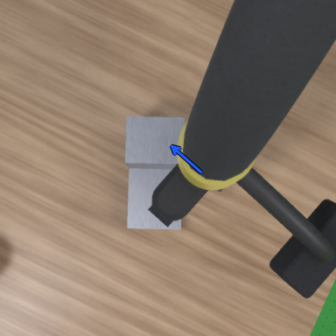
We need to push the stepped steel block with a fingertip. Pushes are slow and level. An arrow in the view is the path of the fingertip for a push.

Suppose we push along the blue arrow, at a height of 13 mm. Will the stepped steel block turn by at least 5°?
Yes
